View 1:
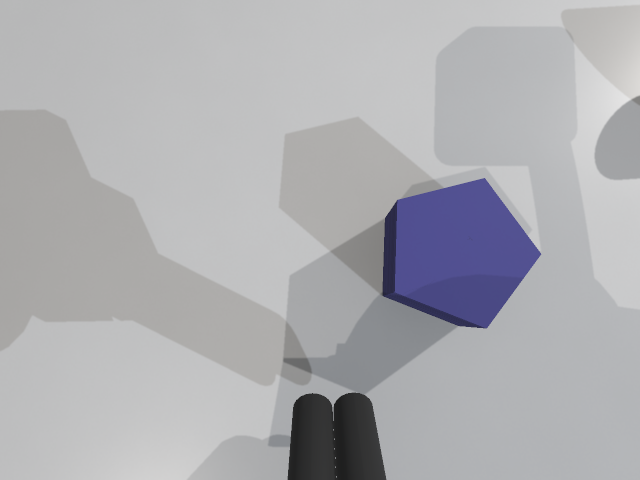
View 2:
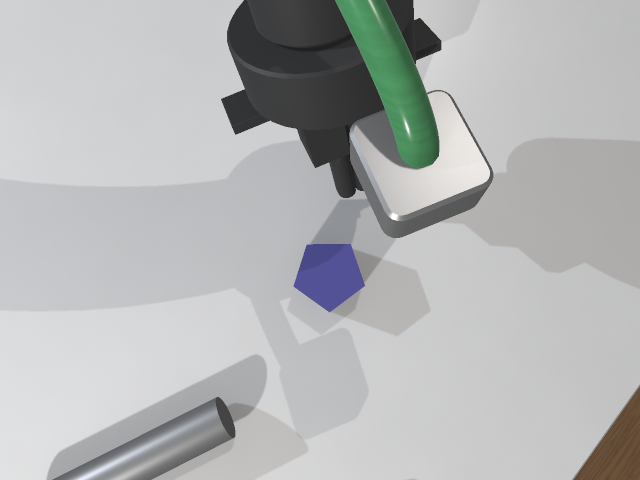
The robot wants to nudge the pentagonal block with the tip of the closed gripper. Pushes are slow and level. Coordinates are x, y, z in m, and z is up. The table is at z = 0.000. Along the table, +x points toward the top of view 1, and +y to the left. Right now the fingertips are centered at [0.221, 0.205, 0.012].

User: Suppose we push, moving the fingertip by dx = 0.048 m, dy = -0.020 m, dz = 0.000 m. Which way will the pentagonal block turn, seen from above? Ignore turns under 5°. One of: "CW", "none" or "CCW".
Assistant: CW

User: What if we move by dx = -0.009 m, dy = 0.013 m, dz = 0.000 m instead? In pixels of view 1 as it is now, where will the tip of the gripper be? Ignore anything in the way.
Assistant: [287, 444]

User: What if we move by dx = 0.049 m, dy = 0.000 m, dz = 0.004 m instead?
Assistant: [332, 242]

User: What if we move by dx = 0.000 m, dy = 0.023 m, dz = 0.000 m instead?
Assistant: [253, 412]
